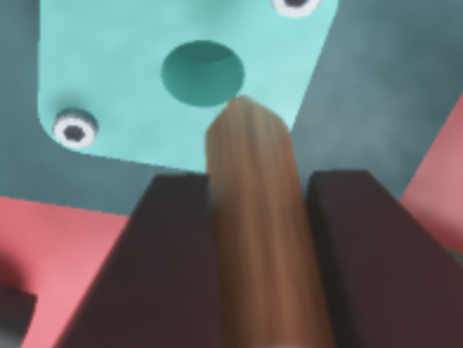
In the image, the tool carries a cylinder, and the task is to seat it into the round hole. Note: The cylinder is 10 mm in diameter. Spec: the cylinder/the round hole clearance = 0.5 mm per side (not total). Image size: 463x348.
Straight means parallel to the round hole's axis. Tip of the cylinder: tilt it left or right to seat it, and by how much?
Right by 4.6°
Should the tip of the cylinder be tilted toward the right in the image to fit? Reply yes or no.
yes
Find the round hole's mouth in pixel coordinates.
(202, 75)
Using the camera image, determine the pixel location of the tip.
(242, 105)
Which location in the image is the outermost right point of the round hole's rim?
(245, 75)
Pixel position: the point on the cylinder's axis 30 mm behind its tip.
(272, 323)
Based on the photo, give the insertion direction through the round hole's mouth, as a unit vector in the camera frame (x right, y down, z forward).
[0.07, -0.67, 0.74]
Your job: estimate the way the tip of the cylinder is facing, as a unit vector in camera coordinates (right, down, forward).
[-0.01, -0.67, 0.74]
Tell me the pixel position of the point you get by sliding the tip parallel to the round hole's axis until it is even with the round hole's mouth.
(241, 74)
